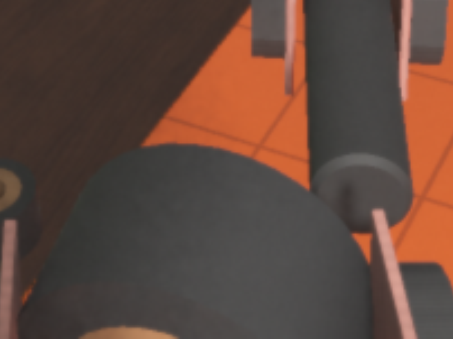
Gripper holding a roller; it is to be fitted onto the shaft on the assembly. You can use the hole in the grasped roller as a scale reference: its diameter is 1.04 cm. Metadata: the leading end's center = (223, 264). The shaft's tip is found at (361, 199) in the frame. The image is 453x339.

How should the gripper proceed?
Tilt the roller's tail end 14° to the right, pivoting on its leading end. Move the roller 13 mm to the right and 1 mm toward the viewer. Then slide it straight on.
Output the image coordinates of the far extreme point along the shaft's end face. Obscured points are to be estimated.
(361, 234)
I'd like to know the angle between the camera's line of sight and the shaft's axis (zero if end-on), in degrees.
43
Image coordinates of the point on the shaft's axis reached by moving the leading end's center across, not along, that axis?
(366, 263)
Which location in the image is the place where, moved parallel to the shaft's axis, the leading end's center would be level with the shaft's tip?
(225, 201)
